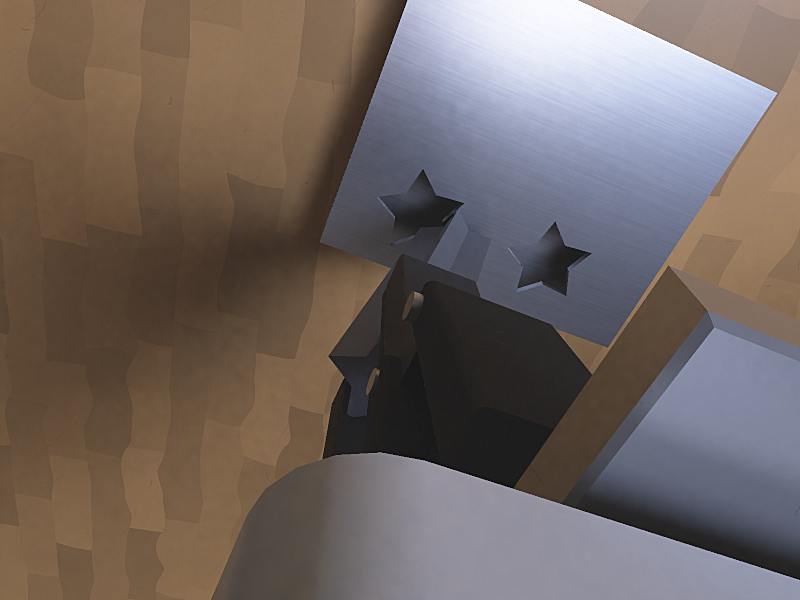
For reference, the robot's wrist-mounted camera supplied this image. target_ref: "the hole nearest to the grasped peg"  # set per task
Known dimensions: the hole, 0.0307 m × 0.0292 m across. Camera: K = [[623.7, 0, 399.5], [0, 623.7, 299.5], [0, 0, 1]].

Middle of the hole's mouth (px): [419, 213]
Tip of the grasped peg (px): [454, 244]
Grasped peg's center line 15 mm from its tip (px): [447, 258]
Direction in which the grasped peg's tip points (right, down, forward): [0.23, -0.38, 0.89]
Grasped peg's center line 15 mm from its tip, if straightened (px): [456, 262]
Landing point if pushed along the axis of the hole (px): [453, 239]
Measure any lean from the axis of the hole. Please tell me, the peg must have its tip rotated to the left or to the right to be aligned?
To the left.
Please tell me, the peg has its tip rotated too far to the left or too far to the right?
Too far to the right.
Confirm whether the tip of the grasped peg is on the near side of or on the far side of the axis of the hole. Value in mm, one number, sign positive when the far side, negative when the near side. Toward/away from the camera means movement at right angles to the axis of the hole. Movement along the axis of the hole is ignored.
+11.1
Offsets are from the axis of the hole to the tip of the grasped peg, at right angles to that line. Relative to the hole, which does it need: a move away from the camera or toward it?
toward
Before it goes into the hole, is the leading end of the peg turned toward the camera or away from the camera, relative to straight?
away
